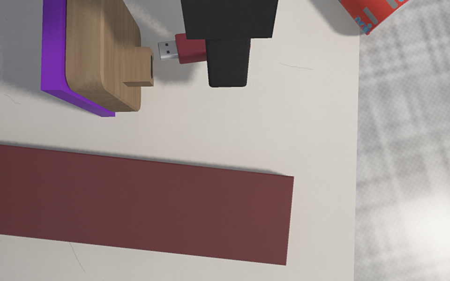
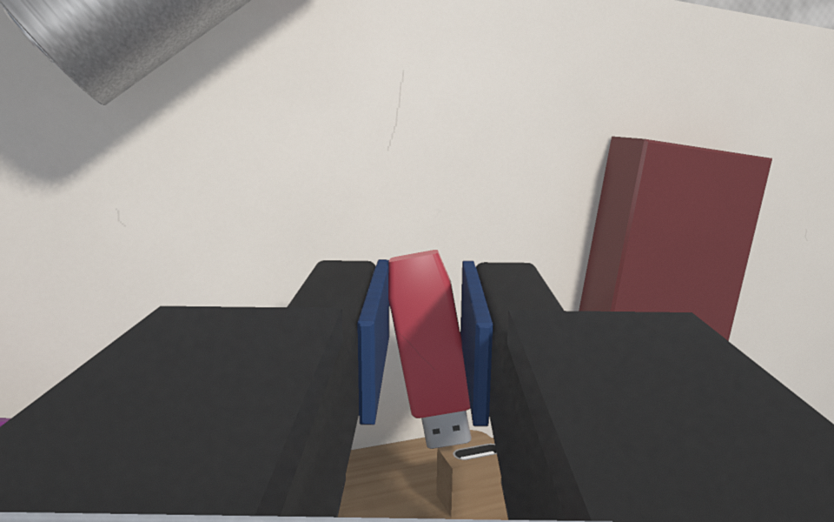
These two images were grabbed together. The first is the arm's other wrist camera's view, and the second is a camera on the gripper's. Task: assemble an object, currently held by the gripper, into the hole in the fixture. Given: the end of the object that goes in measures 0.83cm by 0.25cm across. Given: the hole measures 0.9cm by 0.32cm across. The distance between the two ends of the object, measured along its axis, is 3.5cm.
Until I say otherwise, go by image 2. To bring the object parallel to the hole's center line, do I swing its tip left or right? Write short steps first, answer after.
Tip at (449, 443)
30 mm back along its center line: (419, 285)
If it were straight, that would be at (452, 285)
The difference has a component of 34.1 px left
At about 5.79 px/mm, that's 34.1 / 5.79 = 5.9 mm
Its rear end leans asin(5.9 / 30) = 11° that way, so its tip points right
So: left
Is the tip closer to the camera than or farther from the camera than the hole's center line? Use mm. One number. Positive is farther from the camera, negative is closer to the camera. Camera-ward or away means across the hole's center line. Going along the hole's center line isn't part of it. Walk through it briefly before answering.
Image 2: tip at (449, 443), hole at (477, 451)
Image 1: tip at (159, 51), hole at (151, 67)
Let g be the gap along the axis, d the offset away from image 2's camera, and s the offset to the right in image 2
s ≈ -5.3 mm
In image 2 it looks 1.1 mm out along the axis: 0.86 g + 0.51 d + 0.01 s = 1.1
In image 1 it looks -5.7 mm across the axis (down is positive): 0.67 d + 0.74 s = -5.7
Solving: g = 2.9 mm, d = -2.7 mm
So: -2.7
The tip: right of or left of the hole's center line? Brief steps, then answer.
Tip at (449, 443), hole at (477, 451)
Gap along the axis ≈ 2.9 mm
Pushed straight in, it lands at (448, 458)
Its miss has a component of 28.6 px left
Scale that way ≈ 5.41 px/mm
Offset = 28.6 / 5.41 = 5.3 mm
So: left
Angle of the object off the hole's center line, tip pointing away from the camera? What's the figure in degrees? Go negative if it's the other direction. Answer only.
-3
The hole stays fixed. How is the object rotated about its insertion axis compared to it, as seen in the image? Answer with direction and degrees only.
clockwise 20 degrees
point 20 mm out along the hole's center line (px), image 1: (203, 66)
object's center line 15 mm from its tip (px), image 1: (197, 46)
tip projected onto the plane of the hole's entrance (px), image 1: (151, 51)
